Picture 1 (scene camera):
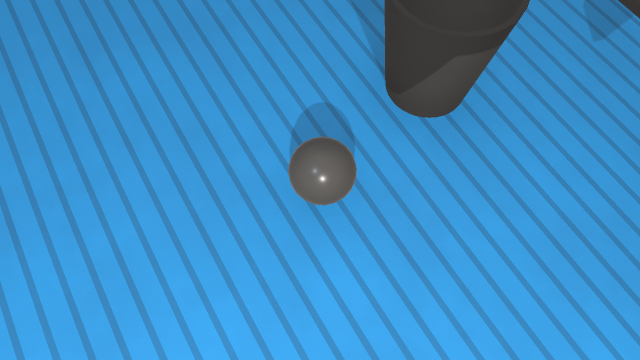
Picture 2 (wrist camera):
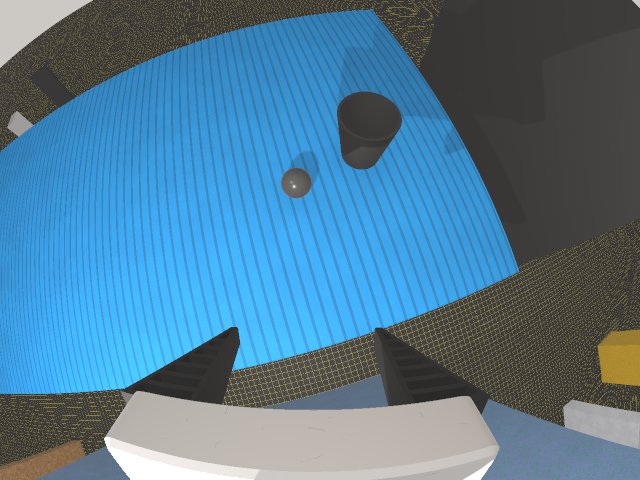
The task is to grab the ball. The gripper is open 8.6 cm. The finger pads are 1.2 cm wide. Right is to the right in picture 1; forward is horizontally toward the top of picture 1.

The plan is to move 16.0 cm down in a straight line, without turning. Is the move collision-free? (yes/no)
yes
